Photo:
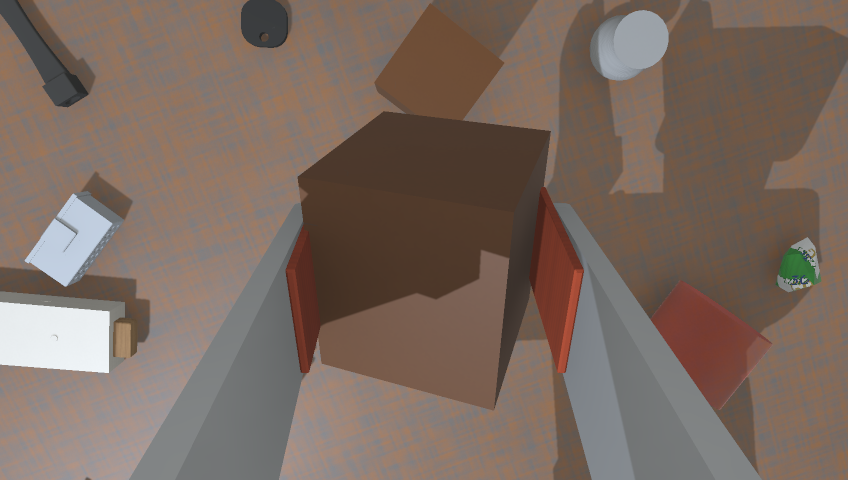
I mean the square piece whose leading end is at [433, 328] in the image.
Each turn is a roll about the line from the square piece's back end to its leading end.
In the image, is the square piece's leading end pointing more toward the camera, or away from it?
away
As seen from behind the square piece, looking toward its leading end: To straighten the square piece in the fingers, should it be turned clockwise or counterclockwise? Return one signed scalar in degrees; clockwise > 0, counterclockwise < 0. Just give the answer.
-19.8
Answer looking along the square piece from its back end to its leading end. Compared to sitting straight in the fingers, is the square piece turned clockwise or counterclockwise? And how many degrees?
clockwise, 19.8°
